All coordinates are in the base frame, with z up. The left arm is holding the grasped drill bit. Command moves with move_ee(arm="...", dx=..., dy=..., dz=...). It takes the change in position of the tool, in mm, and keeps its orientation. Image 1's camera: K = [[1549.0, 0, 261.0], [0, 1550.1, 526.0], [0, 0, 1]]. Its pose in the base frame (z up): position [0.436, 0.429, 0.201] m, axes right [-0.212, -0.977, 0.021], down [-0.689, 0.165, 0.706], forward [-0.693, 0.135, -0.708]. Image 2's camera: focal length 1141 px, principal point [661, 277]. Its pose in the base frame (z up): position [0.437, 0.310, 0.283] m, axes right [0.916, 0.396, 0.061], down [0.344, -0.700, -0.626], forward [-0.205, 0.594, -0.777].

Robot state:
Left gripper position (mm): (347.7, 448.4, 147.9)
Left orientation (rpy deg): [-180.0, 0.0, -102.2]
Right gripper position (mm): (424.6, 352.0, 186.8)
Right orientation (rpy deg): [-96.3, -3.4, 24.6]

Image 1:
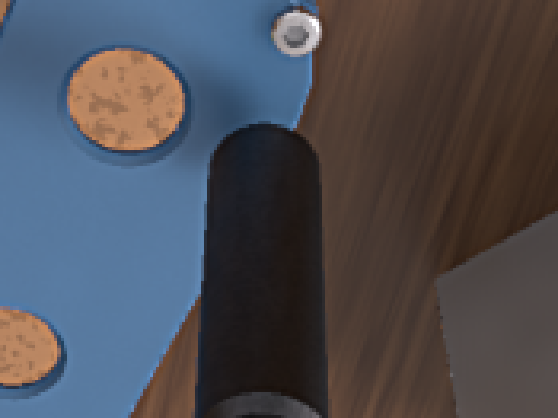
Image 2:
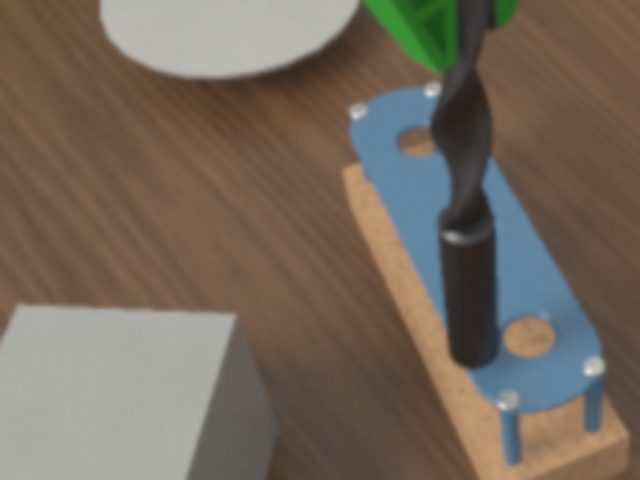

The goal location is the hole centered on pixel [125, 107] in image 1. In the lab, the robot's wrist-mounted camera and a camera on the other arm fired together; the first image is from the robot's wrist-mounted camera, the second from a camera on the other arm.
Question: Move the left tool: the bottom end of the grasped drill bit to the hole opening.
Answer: move_ee(arm="left", dx=7.7, dy=14.1, dz=-5.5)
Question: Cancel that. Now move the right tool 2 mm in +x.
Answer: move_ee(arm="right", dx=2.0, dy=0.0, dz=0.0)
